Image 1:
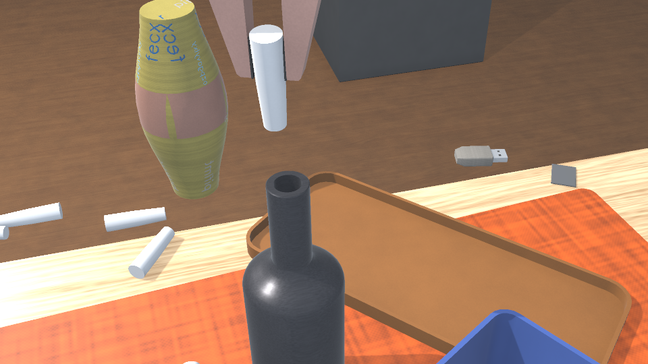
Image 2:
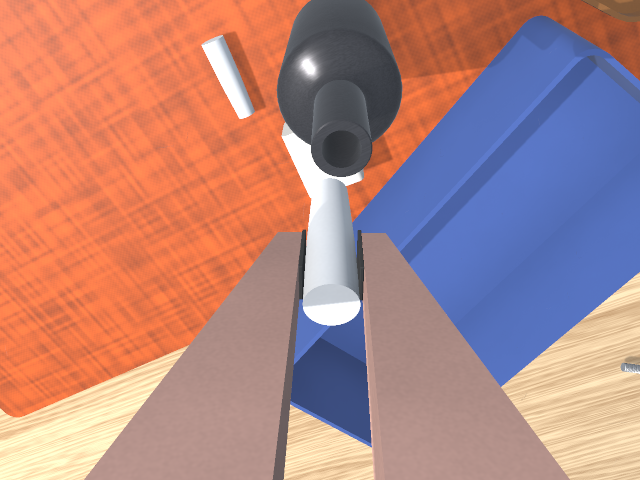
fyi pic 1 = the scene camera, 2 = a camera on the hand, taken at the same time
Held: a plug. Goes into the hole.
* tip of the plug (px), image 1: (275, 123)
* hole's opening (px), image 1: (287, 183)
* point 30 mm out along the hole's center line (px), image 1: (283, 122)
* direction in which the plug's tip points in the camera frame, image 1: [0.03, 0.70, 0.71]
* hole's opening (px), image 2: (341, 149)
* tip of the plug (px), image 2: (329, 193)
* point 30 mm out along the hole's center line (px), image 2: (343, 193)
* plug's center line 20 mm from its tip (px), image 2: (330, 241)
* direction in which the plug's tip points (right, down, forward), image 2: [0.01, -0.62, 0.79]
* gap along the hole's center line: 29.3 mm
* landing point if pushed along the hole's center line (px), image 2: (330, 150)
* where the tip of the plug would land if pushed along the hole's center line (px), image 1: (279, 183)
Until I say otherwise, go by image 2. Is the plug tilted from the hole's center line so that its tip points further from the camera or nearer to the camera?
nearer
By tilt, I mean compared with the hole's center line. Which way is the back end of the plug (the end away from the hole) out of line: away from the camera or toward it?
Away from the camera
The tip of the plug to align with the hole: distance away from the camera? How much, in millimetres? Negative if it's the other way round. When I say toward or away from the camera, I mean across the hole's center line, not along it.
-0.2
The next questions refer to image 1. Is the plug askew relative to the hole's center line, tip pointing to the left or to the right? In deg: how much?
1° right
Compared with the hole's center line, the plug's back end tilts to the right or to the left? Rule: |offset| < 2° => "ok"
ok
